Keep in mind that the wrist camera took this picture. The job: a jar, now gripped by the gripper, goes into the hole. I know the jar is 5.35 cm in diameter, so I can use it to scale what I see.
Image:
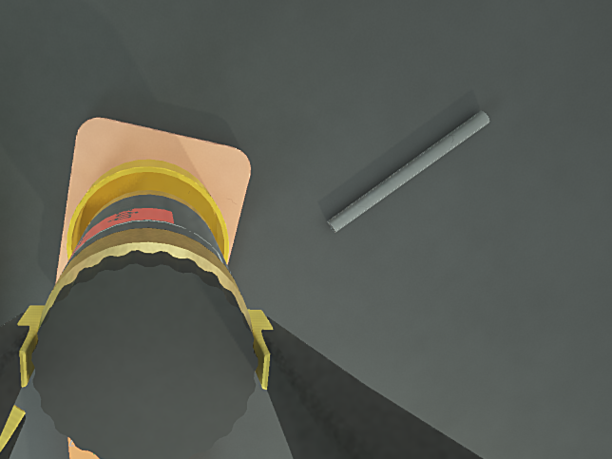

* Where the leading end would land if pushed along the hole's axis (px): [149, 251]
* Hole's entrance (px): [148, 250]
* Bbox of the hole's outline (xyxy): [71, 172, 223, 321]
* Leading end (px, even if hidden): [148, 257]
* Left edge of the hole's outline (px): [71, 251]
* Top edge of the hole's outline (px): [146, 172]

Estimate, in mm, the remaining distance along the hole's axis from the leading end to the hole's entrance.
Can't tell exactly from nearly end-on: about 2 to 26 mm. A look from the side would settle it.
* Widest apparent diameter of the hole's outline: 153 px
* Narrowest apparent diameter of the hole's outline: 148 px
